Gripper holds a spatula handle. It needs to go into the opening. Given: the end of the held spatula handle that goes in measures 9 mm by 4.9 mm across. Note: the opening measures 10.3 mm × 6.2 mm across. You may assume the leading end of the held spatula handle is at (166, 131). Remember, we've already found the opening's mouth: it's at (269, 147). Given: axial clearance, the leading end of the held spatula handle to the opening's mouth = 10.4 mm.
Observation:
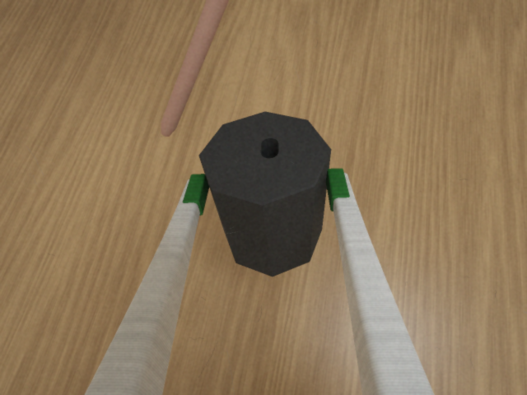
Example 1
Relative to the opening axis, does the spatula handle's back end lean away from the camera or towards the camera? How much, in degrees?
Away, 0.4°

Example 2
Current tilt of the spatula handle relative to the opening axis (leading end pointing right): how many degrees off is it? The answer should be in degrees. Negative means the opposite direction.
-34.9

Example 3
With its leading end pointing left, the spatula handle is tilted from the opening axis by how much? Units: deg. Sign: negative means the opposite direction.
34.9

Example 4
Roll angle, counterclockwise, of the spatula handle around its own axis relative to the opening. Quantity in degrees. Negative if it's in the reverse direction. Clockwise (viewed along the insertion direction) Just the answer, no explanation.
-0.7

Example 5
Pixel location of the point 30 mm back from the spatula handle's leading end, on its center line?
(199, 47)

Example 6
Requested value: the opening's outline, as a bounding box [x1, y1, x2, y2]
[260, 138, 278, 158]

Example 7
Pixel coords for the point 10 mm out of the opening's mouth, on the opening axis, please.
(267, 125)

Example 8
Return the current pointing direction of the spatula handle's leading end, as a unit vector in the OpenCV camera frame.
[-0.48, 0.65, 0.58]

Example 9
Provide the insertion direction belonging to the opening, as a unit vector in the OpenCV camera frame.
[0.08, 0.62, 0.78]

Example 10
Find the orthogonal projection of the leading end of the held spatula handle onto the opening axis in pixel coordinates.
(267, 124)

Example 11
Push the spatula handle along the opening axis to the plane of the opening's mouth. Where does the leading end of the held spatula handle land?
(175, 154)
